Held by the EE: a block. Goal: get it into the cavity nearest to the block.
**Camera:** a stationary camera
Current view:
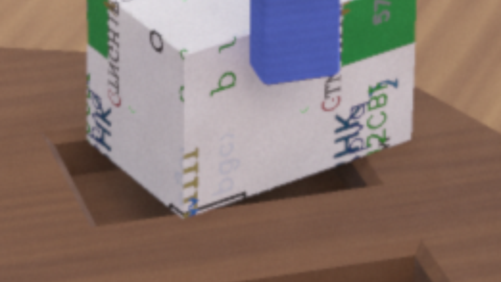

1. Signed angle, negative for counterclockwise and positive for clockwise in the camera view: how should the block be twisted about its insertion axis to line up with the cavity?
18°

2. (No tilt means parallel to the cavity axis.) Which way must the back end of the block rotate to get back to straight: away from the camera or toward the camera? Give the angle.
Away from the camera, 2°

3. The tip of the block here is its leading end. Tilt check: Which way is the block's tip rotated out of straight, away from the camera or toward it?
The tip is rotated 2° away from the camera.

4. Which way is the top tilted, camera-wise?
Toward the camera.

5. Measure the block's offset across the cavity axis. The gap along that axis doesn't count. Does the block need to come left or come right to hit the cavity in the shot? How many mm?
Left, 8 mm

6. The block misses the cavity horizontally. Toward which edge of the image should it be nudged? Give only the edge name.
left

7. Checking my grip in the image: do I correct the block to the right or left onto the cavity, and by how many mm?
Left, 8 mm

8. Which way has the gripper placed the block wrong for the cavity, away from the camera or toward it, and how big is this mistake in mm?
Away from the camera, 5 mm.
